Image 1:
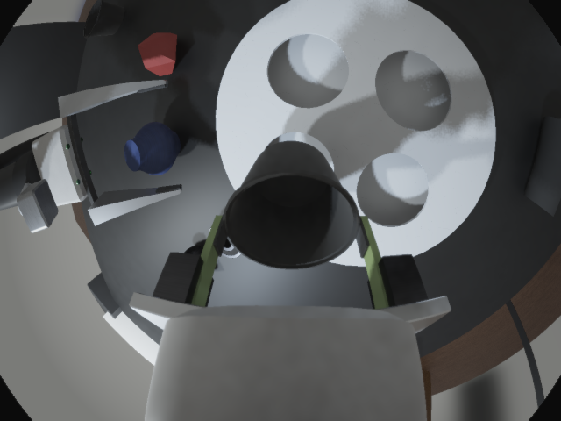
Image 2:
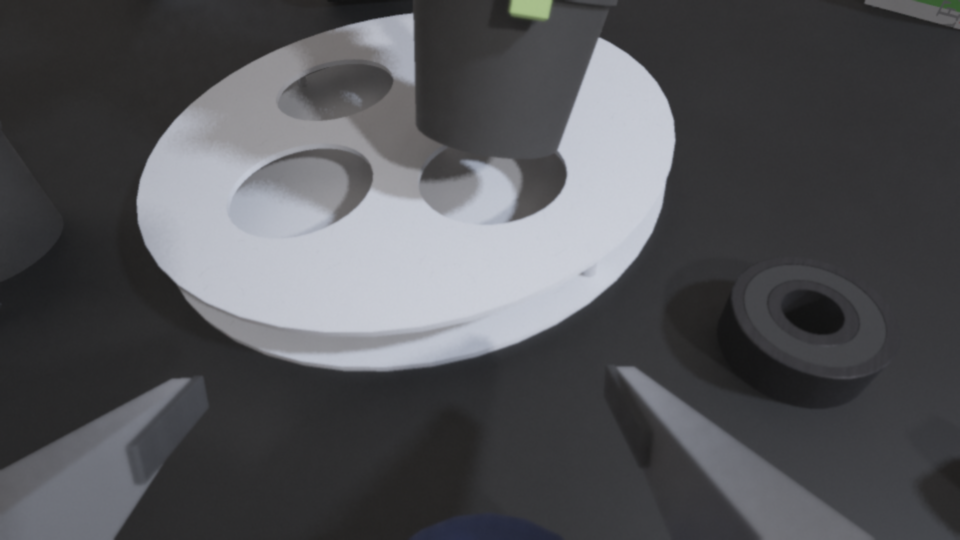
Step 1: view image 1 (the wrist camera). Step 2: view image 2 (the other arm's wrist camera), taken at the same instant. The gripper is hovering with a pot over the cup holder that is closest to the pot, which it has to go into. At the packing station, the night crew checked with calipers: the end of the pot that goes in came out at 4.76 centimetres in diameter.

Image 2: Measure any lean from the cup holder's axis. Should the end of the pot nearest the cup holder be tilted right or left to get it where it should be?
right
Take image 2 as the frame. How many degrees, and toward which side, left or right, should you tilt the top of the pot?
14 degrees, left
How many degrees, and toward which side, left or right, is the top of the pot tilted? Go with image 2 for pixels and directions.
14 degrees, right
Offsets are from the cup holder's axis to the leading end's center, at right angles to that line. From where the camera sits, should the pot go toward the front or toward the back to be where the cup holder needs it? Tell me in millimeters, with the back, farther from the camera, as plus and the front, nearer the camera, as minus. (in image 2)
-1.6 mm
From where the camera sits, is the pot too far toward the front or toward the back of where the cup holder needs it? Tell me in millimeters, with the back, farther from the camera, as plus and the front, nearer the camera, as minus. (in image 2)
+1.6 mm
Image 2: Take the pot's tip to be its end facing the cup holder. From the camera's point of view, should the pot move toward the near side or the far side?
Toward the near side.
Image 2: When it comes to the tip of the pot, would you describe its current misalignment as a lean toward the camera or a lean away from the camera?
Toward
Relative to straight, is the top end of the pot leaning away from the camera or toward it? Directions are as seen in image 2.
It leans 17 degrees away from the camera.
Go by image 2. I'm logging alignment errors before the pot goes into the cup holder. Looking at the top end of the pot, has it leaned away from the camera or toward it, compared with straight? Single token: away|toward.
away
